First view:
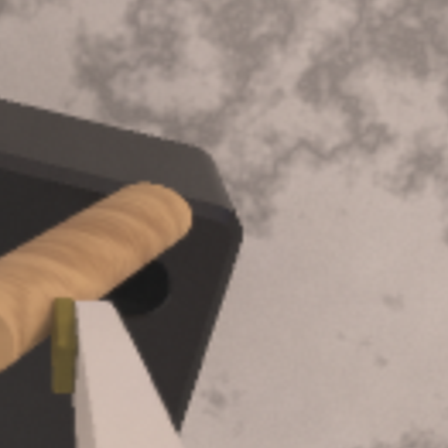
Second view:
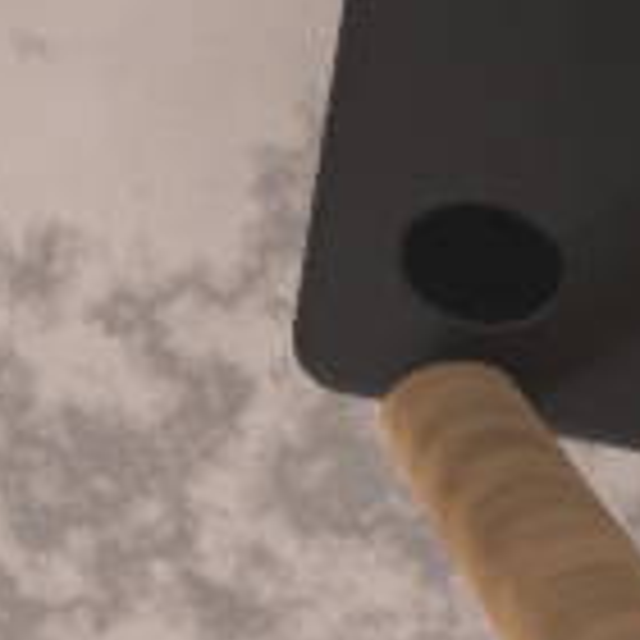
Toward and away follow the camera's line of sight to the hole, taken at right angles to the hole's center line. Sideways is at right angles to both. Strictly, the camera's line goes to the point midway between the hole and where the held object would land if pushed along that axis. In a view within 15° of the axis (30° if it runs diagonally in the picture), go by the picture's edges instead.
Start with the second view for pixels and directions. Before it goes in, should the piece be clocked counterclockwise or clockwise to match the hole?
clockwise

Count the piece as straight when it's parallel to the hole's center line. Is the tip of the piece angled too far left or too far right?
Too far left

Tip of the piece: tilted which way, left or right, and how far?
21.5° to the left

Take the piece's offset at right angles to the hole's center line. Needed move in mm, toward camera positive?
12.4 mm
